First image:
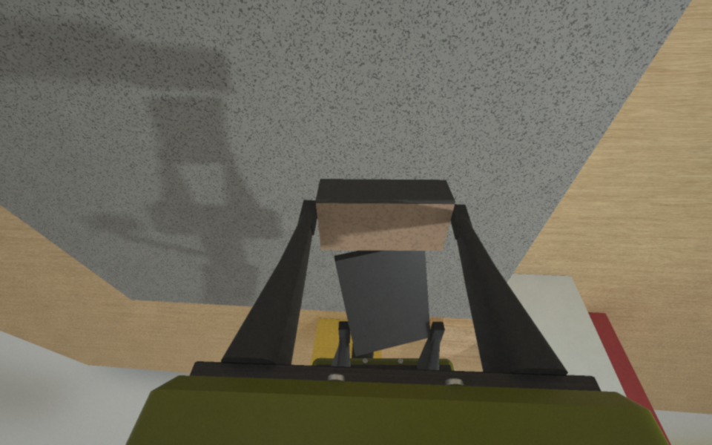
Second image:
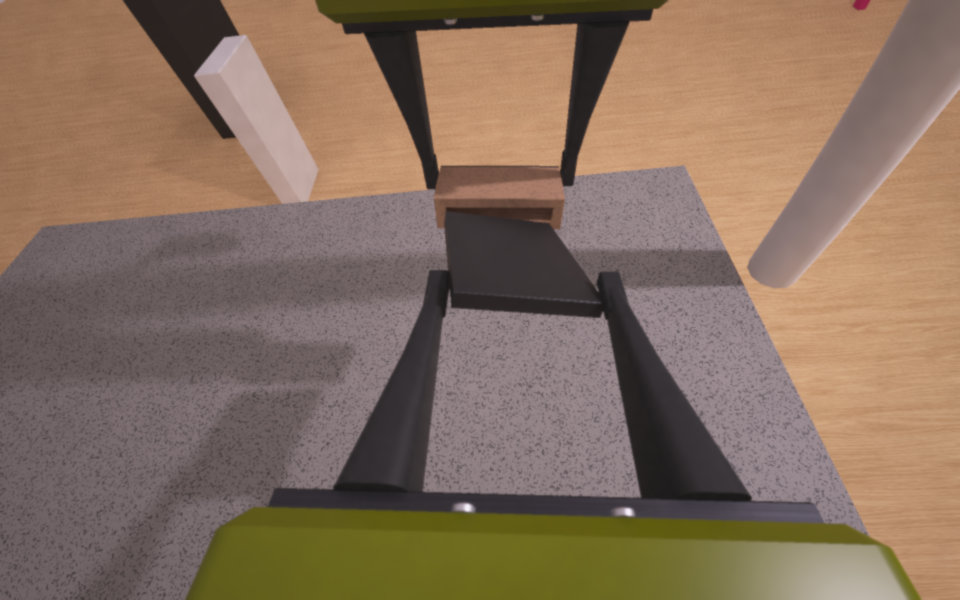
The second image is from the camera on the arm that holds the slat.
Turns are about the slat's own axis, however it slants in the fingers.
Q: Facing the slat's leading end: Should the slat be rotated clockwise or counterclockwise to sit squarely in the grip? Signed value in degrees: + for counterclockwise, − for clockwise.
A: -10
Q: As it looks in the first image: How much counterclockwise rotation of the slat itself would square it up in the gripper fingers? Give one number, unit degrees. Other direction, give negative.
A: -10
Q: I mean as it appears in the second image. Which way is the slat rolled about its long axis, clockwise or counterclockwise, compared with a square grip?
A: Clockwise
